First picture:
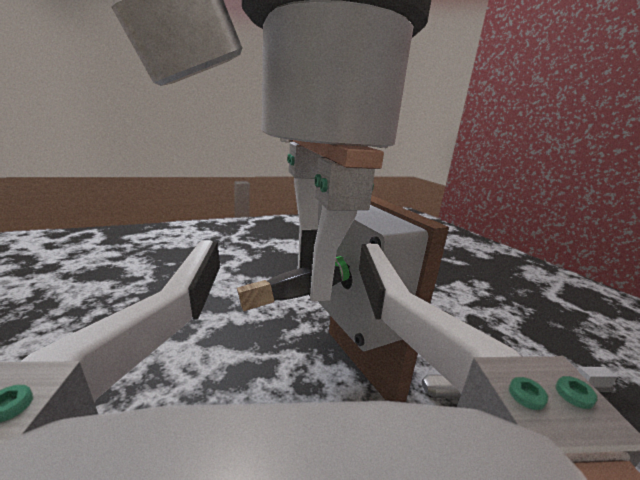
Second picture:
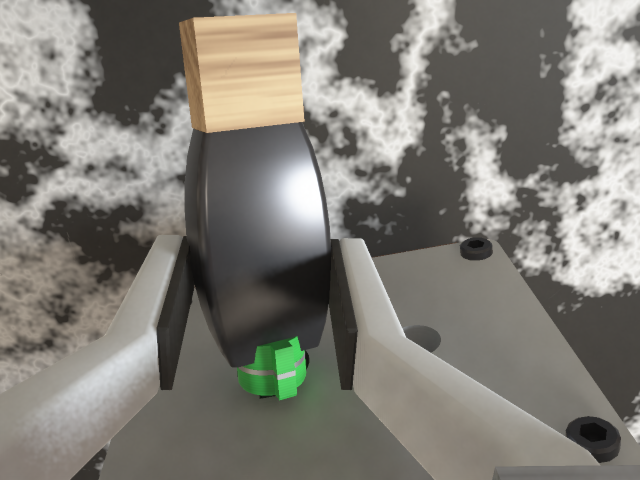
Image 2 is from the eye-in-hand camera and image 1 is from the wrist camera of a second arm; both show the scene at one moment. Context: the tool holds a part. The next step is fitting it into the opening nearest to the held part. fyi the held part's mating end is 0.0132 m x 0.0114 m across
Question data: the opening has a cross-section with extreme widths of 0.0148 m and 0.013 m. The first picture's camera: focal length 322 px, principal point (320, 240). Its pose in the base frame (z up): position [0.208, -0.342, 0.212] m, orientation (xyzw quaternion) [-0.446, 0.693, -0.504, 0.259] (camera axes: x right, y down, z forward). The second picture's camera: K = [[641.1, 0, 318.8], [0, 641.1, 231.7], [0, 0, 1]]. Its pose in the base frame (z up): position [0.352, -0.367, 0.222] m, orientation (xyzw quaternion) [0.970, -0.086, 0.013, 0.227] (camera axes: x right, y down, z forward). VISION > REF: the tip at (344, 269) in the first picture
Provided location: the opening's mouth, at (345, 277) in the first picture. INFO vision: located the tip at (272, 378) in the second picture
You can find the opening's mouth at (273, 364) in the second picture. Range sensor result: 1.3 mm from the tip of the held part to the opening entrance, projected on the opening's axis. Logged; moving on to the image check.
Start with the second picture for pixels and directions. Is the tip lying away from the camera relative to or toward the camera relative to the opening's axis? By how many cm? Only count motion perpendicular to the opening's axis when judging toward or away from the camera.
toward, 0.53 cm
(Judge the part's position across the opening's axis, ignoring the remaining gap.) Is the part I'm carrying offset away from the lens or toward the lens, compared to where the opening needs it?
It's offset toward the lens.
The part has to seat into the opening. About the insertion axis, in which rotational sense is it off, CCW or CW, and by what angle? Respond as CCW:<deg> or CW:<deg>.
CCW:21
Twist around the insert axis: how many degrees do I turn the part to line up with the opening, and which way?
21°, clockwise
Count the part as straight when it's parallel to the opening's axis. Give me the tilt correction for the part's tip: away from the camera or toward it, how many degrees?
Away from the camera, 10°
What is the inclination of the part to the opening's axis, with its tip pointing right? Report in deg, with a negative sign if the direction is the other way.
-7
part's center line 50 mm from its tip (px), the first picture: (255, 294)
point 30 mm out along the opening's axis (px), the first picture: (296, 286)
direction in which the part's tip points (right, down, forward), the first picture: [0.92, -0.23, 0.31]
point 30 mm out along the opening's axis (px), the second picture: (236, 212)
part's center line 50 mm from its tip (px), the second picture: (242, 72)
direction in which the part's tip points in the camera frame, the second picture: [0.07, 0.96, 0.27]
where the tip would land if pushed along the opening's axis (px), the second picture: (274, 384)
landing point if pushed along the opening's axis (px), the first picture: (346, 269)
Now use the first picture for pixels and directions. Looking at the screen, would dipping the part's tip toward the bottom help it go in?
Yes
